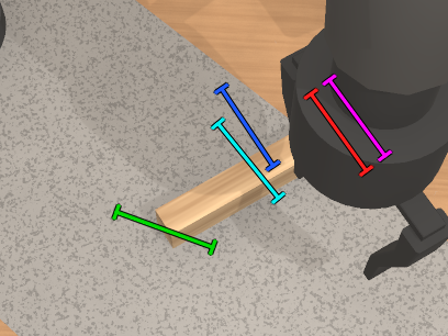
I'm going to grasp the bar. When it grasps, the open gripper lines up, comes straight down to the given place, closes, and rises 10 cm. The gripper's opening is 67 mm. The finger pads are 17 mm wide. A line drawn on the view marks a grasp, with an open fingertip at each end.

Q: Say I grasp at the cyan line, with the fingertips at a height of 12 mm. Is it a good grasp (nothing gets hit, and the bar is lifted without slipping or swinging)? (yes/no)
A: yes
